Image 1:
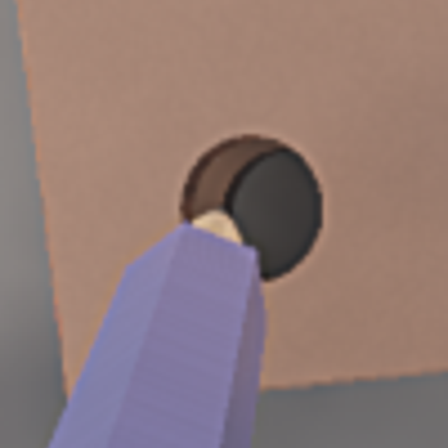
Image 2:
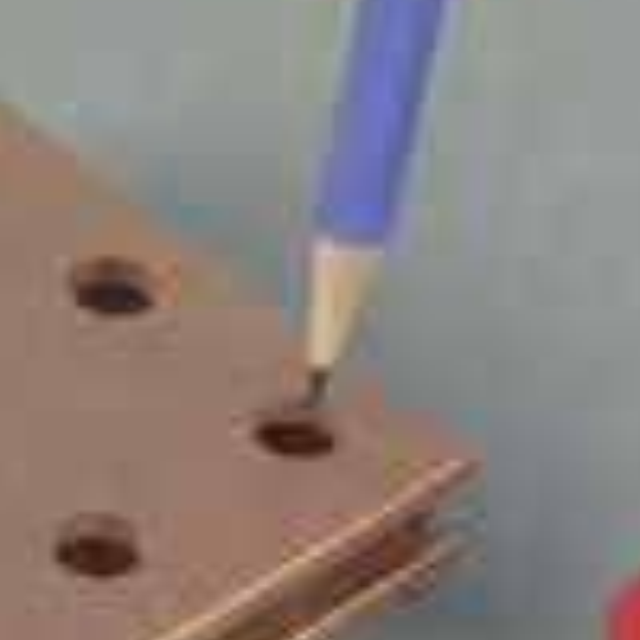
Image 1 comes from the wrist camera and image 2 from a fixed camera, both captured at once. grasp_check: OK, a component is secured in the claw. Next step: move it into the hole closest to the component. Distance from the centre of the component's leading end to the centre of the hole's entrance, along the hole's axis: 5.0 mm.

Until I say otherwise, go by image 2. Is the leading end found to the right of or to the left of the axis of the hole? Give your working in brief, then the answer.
Leading end at (312, 404), hole at (297, 427)
Gap along the axis ≈ 5.0 mm
Pushed straight in, it lands at (308, 432)
Its miss has a component of 11.3 px to the right
Scale that way ≈ 7.51 px/mm
Offset = 11.3 / 7.51 = 1.5 mm
Answer: Right
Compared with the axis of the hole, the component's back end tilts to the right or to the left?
Right
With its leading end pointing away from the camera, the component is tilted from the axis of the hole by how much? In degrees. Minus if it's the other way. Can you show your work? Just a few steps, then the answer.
If it were straight, the component would be seen about 48° from end-on
It's seen about 65° from end-on
Its back end leans 65 - 48 = 17° further from the camera, so its leading end points nearer to the camera
Answer: -17
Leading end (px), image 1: (219, 214)
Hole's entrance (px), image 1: (251, 209)
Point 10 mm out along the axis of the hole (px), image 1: (224, 205)
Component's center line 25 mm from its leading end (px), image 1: (197, 293)
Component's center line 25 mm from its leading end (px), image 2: (350, 235)
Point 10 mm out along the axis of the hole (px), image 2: (305, 371)
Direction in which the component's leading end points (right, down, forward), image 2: [-0.16, 0.88, 0.45]
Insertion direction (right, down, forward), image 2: [-0.04, 0.72, 0.69]
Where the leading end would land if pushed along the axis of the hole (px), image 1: (233, 216)
